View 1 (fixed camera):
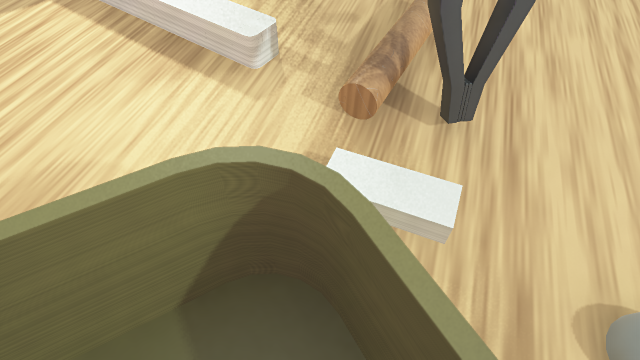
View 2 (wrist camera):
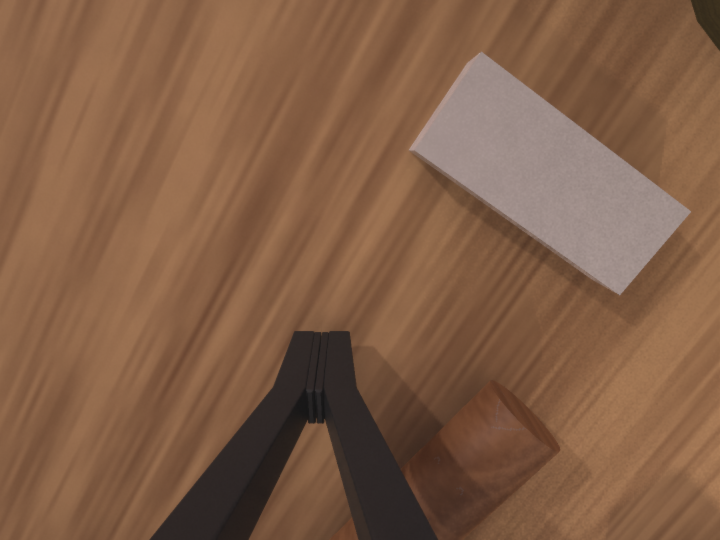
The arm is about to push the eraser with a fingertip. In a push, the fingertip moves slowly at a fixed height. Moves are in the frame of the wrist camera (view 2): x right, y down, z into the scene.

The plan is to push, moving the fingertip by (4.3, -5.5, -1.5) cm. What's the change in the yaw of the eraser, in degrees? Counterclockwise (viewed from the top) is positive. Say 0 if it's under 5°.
-38
